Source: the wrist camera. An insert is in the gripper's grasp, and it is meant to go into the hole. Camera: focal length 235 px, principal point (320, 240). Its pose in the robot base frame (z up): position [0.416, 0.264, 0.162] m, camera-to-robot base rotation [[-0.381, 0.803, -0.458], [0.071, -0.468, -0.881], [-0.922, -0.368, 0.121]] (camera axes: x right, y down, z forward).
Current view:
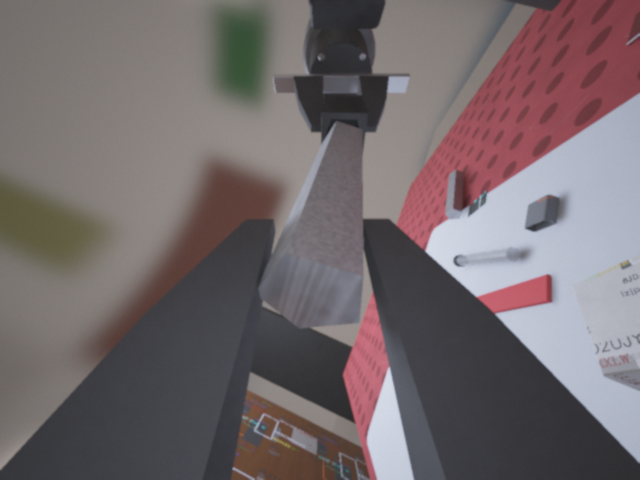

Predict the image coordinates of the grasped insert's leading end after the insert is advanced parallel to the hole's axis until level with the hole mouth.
(343, 134)

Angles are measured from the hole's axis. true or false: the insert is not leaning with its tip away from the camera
false

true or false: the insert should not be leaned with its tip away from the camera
true

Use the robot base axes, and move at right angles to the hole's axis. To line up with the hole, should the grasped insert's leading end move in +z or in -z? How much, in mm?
0 mm

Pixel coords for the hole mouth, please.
(342, 137)

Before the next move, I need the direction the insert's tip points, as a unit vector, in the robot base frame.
[-0.90, -0.39, 0.19]

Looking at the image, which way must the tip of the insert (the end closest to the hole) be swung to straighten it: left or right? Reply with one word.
left

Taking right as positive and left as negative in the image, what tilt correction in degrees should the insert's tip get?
-4°

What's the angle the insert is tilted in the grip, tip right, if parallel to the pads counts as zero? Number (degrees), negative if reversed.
9

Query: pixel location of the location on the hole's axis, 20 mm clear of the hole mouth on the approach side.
(343, 148)

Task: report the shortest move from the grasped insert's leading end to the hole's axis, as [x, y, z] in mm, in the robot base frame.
[0.7, -2.0, -0.4]

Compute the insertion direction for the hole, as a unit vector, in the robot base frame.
[-0.89, -0.35, 0.28]

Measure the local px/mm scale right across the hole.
1.5

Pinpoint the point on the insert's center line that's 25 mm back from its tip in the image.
(340, 157)

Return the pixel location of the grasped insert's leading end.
(343, 143)

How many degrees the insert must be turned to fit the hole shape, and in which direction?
14° counterclockwise

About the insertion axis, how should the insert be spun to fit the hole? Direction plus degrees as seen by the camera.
CCW 14°

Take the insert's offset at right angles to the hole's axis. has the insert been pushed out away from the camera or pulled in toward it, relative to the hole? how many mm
pulled in toward the camera, 2 mm

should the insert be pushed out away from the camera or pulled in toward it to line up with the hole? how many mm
pushed out away from the camera, 2 mm
